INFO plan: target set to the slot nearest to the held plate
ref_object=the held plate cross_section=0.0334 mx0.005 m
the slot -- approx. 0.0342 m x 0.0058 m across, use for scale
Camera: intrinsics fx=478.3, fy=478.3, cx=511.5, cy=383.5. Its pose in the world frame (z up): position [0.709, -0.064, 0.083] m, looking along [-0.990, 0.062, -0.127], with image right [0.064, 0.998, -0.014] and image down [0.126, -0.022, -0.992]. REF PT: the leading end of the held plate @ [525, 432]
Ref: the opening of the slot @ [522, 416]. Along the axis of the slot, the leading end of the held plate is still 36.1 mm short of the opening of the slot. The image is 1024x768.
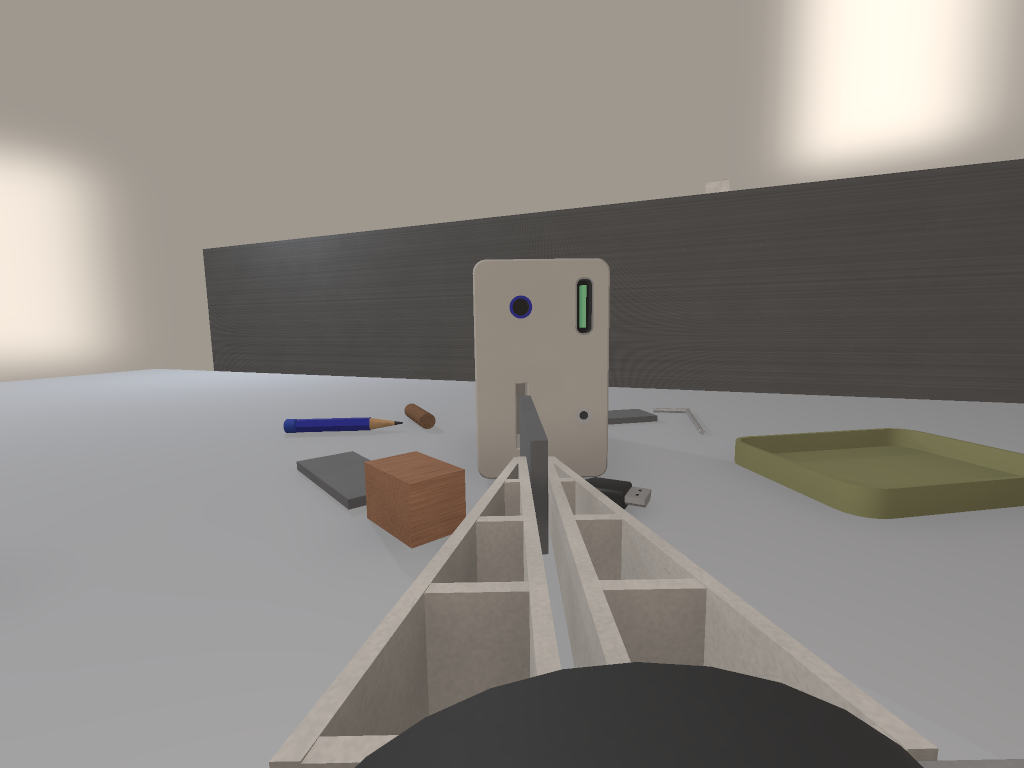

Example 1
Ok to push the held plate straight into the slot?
Yes. It's lined up and straight, so slide it straight in.
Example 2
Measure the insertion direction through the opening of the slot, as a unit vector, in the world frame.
[-1.00, 0.05, 0.00]
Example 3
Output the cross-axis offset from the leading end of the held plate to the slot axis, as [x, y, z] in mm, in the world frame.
[0.0, -0.2, 0.2]
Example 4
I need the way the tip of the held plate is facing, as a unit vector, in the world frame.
[-1.00, 0.04, 0.00]
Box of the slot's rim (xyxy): [516, 383, 527, 448]
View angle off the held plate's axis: 13°
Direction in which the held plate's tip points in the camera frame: [-0.02, -0.13, 0.99]
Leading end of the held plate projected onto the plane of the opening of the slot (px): [522, 416]
